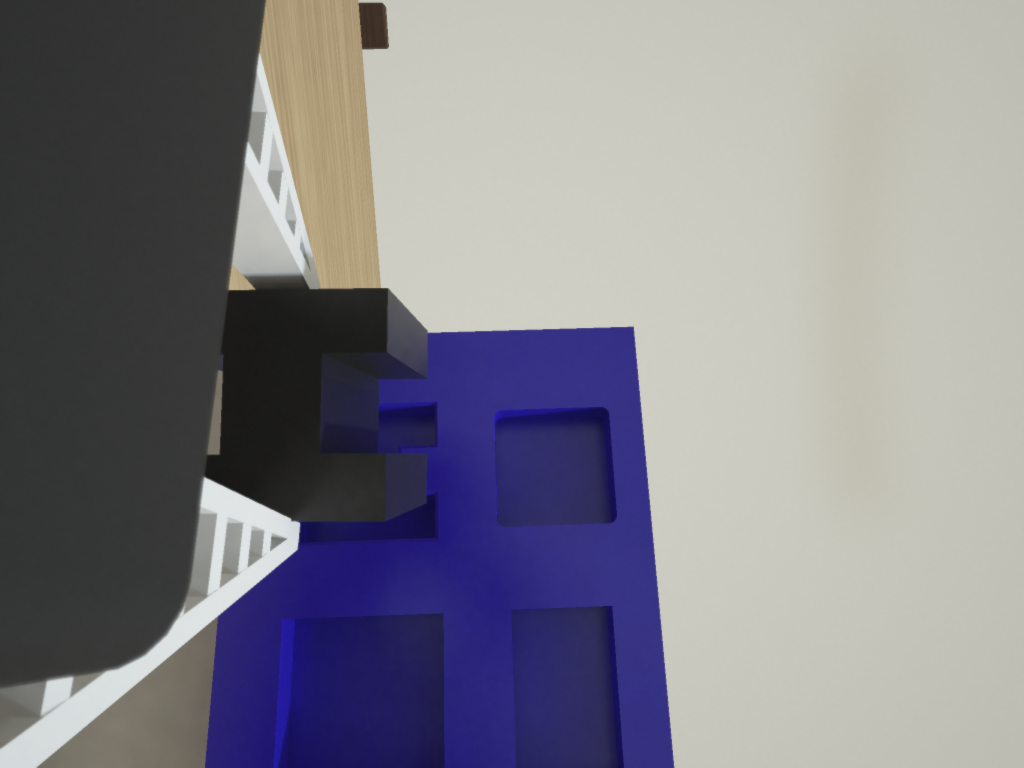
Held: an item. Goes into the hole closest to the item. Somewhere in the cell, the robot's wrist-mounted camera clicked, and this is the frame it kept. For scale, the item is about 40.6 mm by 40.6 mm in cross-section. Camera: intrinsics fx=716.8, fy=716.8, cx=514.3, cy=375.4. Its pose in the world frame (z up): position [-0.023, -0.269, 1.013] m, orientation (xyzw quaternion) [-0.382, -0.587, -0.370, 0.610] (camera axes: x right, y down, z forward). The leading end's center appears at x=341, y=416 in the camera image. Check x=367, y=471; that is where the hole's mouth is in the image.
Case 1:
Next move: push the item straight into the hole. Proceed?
Not yet. Swing the item's tail end 3° right and 12° up in the image, pivoting on its leading end. Move the item 5 mm left and 2 mm down in the image. Then push it straight in.
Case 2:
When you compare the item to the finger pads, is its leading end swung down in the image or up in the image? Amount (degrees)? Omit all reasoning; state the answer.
12° up
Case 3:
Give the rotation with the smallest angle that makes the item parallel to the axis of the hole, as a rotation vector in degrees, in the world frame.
[-3, 0, -12]
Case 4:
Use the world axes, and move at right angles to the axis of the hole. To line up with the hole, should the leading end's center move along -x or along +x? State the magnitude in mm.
2 mm +x
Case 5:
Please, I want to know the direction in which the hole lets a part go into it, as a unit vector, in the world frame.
[-0.14, 0.99, 0.00]
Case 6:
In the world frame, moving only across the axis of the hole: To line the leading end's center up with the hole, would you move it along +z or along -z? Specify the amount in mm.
5 mm -z
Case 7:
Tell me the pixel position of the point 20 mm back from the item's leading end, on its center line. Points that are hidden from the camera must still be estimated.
x=315, y=411
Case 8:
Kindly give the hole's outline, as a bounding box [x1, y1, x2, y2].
[296, 405, 434, 541]
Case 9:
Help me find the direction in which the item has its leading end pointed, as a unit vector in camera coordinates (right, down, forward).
[0.04, 0.11, 0.99]
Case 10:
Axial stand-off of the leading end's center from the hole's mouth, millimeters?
Hard to tell when looking along the axis: about 42 to 66 mm. A side view would settle it.
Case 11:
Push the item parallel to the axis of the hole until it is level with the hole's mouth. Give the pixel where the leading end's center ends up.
x=383, y=463
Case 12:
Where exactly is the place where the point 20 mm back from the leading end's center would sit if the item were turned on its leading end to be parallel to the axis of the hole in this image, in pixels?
x=320, y=392
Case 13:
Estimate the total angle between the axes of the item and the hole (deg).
12
